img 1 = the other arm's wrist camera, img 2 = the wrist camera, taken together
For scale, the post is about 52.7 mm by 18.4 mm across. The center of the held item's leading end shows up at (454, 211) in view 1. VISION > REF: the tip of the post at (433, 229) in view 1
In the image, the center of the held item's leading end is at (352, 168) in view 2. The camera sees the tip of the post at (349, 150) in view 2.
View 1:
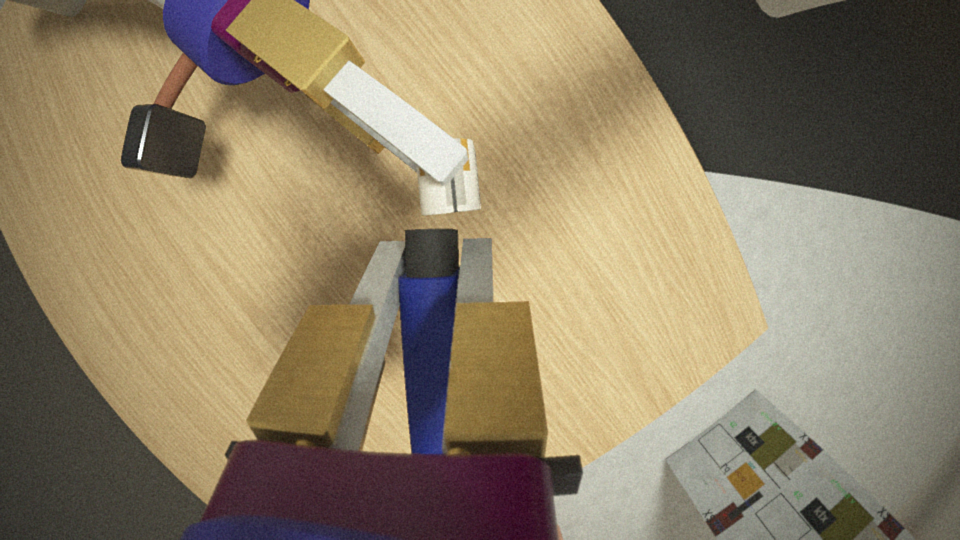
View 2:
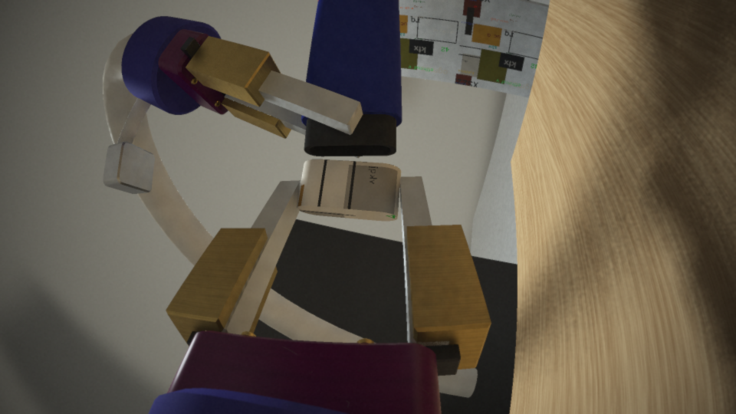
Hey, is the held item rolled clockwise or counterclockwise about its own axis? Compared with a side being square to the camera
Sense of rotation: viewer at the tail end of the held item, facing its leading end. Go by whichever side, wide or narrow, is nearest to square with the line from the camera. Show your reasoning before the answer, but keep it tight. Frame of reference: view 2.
Across its leading end, its midline runs from (305, 165) to (401, 171)
Square to the camera, that would run from (304, 162) to (400, 174)
So it's rolled about 10° counterclockwise
Answer: Counterclockwise
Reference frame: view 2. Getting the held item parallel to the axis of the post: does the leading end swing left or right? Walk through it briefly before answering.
Leading end at (352, 168)
20 mm back along its center line: (348, 201)
If it were straight, that would be at (350, 201)
The difference has a component of 2.8 px left
At about 1.75 px/mm, that's 2.8 / 1.75 = 1.6 mm
Its tail end leans asin(1.6 / 20) = 5° that way, so its leading end points right
Answer: Left
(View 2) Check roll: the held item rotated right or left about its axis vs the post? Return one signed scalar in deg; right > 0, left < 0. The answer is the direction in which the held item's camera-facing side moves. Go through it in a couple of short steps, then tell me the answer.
Across its leading end, its midline runs from (305, 165) to (401, 171)
Matched to the post, that would run from (305, 165) to (401, 171)
So it's rolled about 0°
Answer: 0
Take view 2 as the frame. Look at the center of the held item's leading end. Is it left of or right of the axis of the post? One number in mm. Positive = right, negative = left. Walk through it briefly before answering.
Leading end at (352, 168), post at (349, 150)
Gap along the axis ≈ 7.5 mm
Pushed straight on, it lands at (352, 156)
Its miss has a component of 3.2 px right
Scale that way ≈ 1.72 px/mm
Offset = 3.2 / 1.72 = 1.9 mm
Answer: 1.9
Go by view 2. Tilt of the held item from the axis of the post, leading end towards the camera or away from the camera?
Away
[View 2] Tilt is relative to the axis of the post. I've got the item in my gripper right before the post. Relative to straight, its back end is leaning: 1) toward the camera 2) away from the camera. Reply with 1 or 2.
1
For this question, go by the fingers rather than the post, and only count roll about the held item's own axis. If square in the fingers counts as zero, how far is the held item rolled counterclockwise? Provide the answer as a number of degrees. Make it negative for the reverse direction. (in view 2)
0
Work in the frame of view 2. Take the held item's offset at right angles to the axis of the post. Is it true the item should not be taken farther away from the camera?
Yes
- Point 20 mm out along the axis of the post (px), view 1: (432, 184)
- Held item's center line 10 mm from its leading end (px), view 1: (451, 189)
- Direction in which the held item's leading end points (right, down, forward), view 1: [0.10, 0.99, 0.13]
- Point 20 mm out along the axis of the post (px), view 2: (348, 184)
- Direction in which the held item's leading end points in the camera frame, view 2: [0.10, -0.96, 0.26]
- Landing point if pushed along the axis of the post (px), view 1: (454, 229)
